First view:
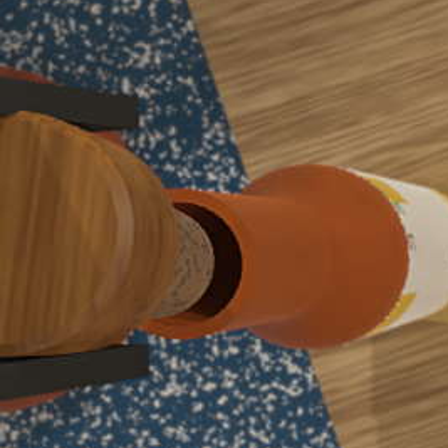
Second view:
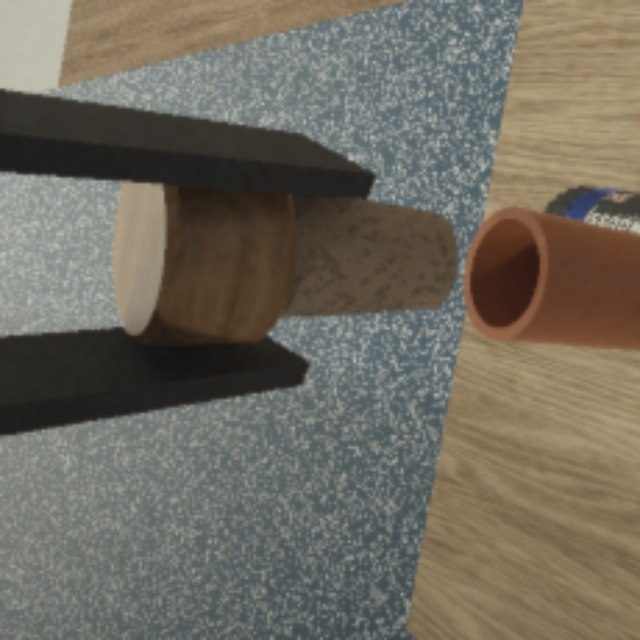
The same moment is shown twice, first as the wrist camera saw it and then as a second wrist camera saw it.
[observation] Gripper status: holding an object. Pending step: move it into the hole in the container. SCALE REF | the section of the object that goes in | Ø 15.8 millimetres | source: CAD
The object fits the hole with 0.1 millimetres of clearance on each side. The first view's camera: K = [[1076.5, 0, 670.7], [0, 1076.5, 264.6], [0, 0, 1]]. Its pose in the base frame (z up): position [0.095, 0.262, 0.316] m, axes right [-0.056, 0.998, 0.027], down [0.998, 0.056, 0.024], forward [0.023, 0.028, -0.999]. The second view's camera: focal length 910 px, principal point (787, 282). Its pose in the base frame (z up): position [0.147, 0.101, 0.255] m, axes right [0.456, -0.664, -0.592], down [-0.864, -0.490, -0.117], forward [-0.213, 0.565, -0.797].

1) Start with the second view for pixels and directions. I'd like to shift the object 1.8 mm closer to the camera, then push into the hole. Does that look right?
Not yet. Tilt the object's tail end 5° up in the image and 4° closer to the camera, pivoting on its tip. Then make that move, and guide it straight in.
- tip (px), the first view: (157, 262)
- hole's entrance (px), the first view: (179, 264)
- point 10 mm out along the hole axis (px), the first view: (143, 266)
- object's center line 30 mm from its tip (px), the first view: (23, 235)
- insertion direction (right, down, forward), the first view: [-0.03, -0.02, 1.00]
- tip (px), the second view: (433, 261)
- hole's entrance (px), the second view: (503, 273)
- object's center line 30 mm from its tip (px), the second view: (178, 245)
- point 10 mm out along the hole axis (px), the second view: (441, 263)
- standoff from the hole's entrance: 10.2 mm
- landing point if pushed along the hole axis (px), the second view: (496, 270)
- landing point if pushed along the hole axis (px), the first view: (193, 261)
